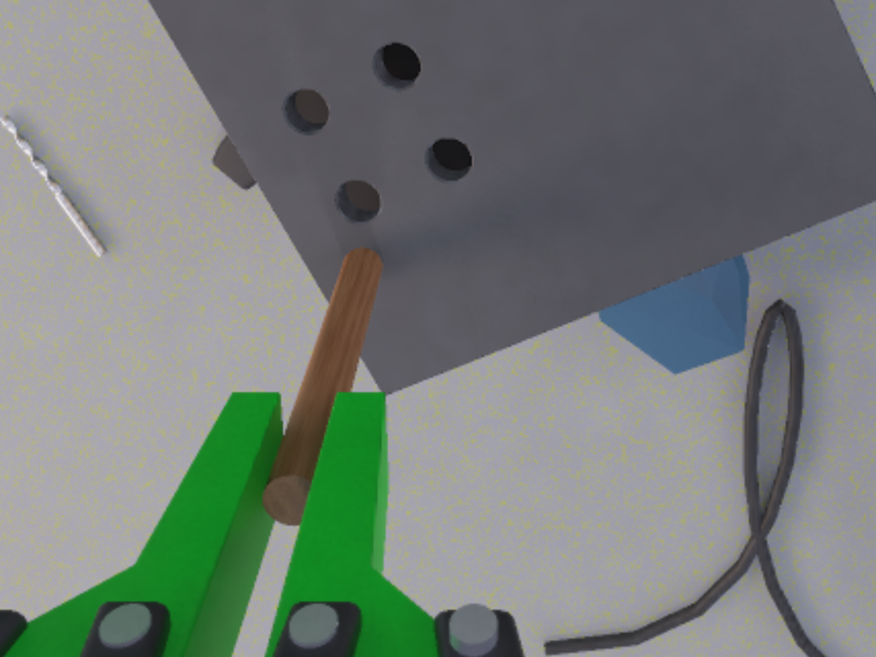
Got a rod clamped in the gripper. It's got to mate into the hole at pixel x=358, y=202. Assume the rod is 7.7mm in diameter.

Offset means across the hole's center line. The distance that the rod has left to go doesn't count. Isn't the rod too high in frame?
No
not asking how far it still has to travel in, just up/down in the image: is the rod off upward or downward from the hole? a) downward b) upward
a
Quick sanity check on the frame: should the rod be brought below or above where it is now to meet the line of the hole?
Above
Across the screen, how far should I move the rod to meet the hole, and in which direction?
0.9 mm to the left
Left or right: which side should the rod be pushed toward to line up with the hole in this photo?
left
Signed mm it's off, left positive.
-0.9 mm
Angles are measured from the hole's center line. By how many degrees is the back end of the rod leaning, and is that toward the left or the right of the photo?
8°, toward the right.
